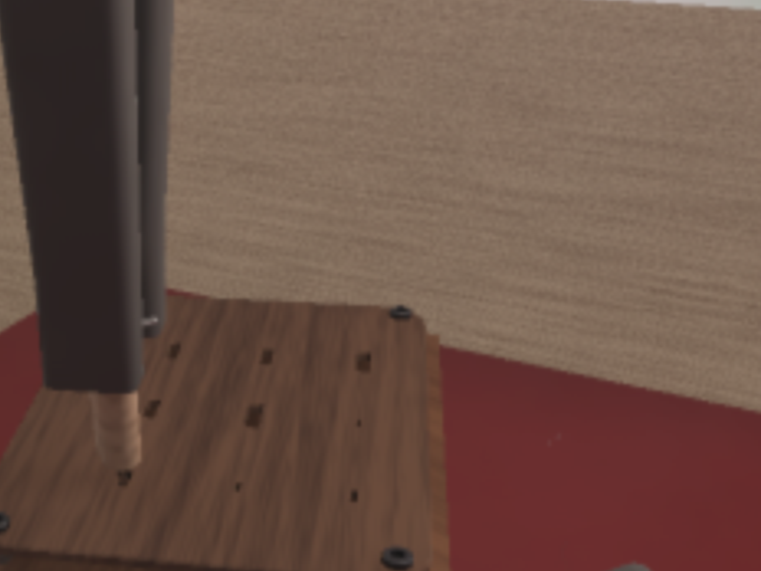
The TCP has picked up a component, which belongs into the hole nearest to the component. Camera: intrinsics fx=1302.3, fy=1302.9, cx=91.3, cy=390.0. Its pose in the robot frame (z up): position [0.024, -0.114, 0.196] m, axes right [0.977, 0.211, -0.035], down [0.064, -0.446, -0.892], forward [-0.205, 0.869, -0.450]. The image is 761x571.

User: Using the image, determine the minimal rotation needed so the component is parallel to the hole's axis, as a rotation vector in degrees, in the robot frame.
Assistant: [-14, 0, 0]
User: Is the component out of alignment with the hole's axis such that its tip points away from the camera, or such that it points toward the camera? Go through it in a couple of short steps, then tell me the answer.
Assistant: Tip at (120, 475)
10 mm back along its center line: (117, 433)
If it were straight, that would be at (119, 425)
The difference has a component of 6.5 px toward the camera
At about 2.76 px/mm, that's 6.5 / 2.76 = 2.4 mm
Its tail end leans asin(2.4 / 10) = 14° that way, so its tip points away from the camera
So: Away
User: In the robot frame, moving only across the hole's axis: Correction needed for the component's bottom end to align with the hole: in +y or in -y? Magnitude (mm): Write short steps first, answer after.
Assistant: Move right ≈ 0.8 mm, along [0.98, 0.20, 0.00]
Move away from the camera ≈ 1.1 mm, along [-0.20, 0.98, 0.00]
y: 0.8 × 0.2 + 1.1 × 0.98 = 1.2 mm
So: +y, 1.2 mm
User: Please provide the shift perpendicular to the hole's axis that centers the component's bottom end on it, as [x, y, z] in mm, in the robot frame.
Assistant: [0.6, 1.3, 0.0]
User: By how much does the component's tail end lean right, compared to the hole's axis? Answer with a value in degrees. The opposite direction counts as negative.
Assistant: -3
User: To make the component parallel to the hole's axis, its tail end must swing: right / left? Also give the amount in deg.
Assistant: Right, 3°
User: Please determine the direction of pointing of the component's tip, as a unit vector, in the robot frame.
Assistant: [0.00, 0.24, -0.97]
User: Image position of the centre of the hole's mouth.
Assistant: (125, 478)
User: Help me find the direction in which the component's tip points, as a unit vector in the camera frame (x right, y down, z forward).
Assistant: [0.08, 0.76, 0.64]
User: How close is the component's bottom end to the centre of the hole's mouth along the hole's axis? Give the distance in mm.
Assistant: 1.3 mm
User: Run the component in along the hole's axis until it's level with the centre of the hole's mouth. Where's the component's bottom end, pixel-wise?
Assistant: (121, 481)
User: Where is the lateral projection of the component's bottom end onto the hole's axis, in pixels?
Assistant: (125, 471)
